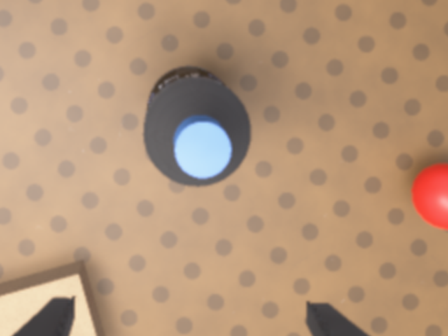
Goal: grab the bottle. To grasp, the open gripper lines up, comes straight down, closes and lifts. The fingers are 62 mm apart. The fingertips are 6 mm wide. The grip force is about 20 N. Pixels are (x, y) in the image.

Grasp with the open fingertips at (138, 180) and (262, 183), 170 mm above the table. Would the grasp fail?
Yes
